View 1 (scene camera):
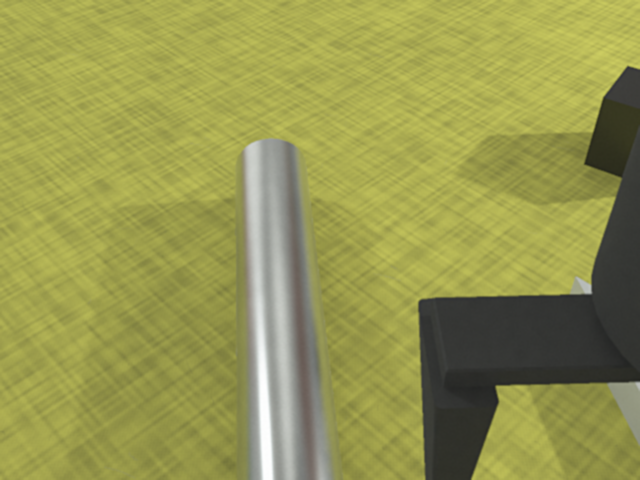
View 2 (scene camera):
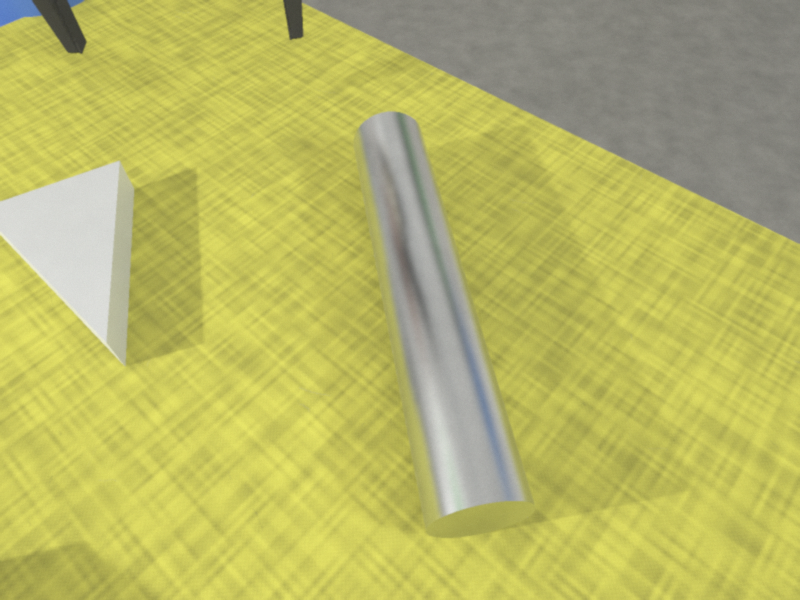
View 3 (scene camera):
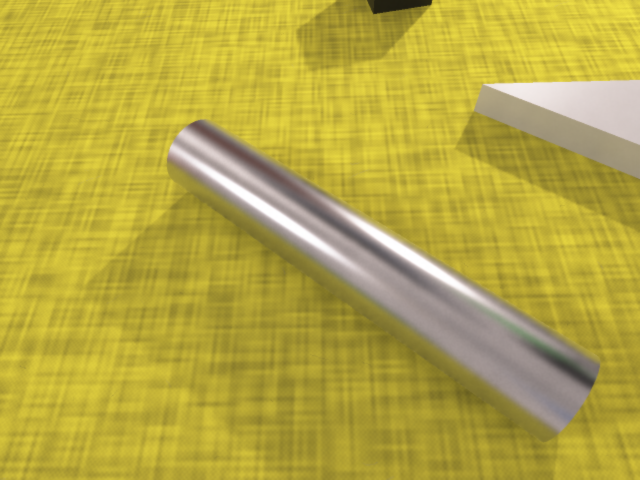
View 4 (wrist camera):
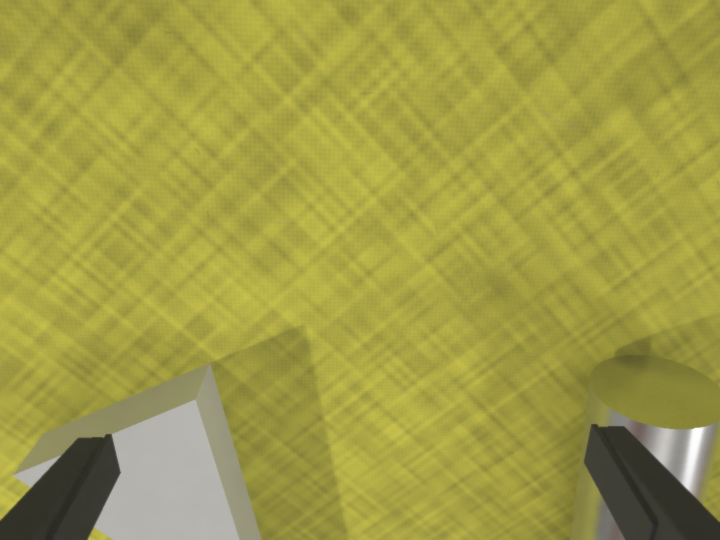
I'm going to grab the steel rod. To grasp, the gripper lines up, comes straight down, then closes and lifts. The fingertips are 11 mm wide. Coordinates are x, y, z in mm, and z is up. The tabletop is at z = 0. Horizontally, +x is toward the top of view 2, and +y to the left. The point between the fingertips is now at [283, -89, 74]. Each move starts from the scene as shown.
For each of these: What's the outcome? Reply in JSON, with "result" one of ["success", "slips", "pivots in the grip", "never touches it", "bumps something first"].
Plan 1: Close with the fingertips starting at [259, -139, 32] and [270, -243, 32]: {"result": "slips"}
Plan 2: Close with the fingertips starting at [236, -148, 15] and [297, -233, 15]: {"result": "slips"}
